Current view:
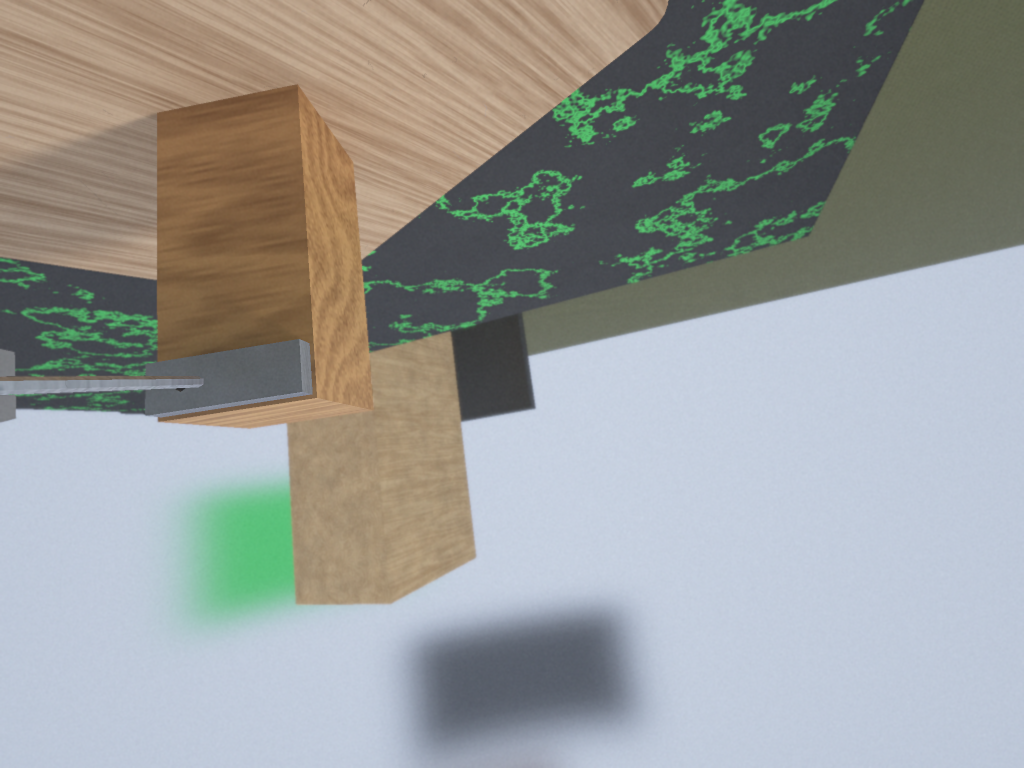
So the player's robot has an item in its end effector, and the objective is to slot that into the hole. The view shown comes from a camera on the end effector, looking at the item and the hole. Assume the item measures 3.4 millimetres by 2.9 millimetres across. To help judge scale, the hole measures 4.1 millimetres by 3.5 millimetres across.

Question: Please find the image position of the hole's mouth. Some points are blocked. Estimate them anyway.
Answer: (180, 385)
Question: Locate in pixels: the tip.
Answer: (198, 381)
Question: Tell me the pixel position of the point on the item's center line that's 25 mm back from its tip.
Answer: (127, 383)
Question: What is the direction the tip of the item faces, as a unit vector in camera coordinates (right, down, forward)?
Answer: [0.00, 0.00, 1.00]
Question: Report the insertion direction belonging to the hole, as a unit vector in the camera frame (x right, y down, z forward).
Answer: [0.09, 0.16, 0.98]
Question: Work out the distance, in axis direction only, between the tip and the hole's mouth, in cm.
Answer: 0.67
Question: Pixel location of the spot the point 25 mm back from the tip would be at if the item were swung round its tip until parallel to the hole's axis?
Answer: (119, 366)
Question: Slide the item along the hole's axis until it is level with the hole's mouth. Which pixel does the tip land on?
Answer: (215, 384)
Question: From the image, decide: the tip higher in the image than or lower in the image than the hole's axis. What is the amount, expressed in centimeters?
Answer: 0.22 cm higher
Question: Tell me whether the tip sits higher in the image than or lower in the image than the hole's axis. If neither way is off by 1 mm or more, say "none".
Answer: Higher
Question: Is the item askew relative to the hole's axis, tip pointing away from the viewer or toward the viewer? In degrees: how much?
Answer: 7° away
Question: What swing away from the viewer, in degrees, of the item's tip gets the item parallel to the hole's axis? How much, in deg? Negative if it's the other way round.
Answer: -7
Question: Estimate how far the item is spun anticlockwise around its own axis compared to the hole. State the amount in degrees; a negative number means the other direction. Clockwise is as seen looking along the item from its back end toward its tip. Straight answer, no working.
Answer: -7
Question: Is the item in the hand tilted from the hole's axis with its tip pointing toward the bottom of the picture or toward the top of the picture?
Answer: Up
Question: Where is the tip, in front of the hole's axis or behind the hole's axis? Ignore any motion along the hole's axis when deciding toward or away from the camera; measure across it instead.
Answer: In front
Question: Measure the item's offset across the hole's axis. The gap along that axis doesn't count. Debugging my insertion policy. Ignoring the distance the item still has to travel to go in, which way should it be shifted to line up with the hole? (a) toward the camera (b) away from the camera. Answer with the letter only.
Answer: b
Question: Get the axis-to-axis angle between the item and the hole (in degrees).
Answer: 11
